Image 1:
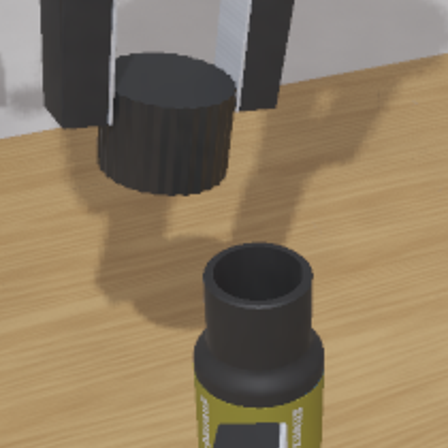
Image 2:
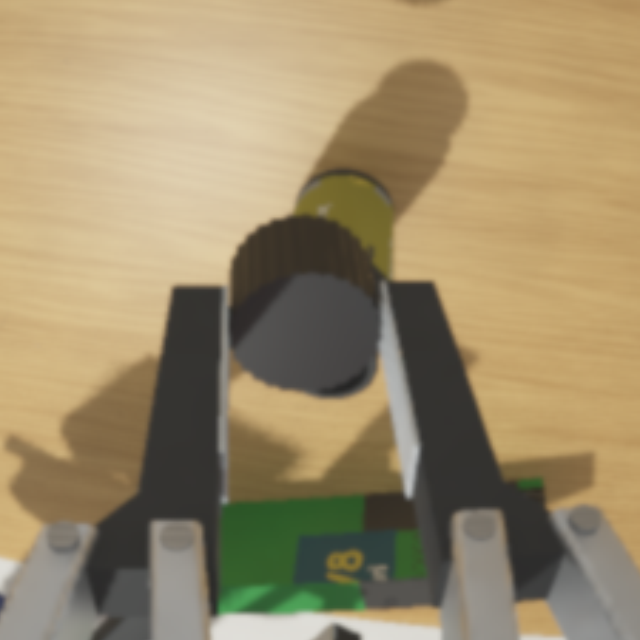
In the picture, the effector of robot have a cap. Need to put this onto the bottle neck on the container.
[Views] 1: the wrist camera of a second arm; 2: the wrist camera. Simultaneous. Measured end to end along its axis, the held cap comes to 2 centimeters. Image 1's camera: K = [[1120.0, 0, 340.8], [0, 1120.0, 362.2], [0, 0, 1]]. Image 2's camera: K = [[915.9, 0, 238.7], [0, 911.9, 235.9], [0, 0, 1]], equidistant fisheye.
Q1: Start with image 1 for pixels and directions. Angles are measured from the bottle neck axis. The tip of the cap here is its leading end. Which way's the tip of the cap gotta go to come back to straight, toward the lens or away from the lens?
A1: Away
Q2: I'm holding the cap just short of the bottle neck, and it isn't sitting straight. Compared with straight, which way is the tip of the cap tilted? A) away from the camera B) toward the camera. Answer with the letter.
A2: B
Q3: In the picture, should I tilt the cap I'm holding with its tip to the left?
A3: No
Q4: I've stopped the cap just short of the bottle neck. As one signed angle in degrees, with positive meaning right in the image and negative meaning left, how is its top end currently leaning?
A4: 7.5°
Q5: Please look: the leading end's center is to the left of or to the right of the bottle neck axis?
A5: left
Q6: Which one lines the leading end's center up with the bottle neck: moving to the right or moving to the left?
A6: right
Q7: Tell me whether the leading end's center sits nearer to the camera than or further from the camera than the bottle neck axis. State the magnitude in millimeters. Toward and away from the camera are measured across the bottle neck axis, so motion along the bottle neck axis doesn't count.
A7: 27 mm further
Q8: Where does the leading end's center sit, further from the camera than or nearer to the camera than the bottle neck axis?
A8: further
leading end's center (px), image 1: [162, 164]
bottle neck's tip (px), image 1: [258, 272]
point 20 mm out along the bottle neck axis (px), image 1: [257, 190]
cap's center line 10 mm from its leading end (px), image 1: [165, 122]
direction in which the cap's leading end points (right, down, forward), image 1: [-0.16, 0.79, 0.59]
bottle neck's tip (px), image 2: [328, 364]
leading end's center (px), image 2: [299, 273]
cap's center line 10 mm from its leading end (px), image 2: [302, 303]
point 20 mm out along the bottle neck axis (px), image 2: [321, 426]
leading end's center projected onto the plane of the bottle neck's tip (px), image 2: [304, 245]
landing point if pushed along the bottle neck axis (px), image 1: [165, 204]
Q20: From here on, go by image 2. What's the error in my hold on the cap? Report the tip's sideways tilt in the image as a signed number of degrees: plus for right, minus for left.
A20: -8.3°
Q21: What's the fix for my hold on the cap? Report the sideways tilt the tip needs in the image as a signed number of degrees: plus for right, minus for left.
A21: 8.3°
